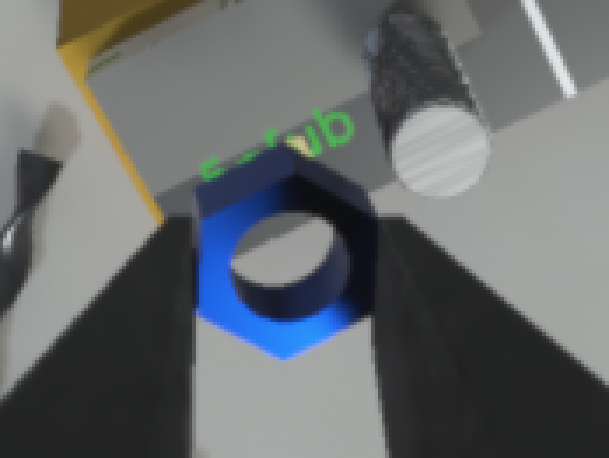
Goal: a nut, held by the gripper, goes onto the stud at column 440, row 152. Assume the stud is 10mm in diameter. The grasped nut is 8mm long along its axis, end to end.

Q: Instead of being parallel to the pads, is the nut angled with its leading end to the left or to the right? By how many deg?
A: left, 6°
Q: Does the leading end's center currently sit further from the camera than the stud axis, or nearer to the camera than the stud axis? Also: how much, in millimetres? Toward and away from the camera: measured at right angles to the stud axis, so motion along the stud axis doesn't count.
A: further, 4.0 mm
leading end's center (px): (276, 232)
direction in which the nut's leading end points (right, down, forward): [-0.12, -0.40, 0.91]
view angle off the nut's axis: 24°
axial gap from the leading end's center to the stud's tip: 1.0 mm
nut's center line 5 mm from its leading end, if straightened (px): (278, 253)
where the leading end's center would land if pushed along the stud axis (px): (276, 228)
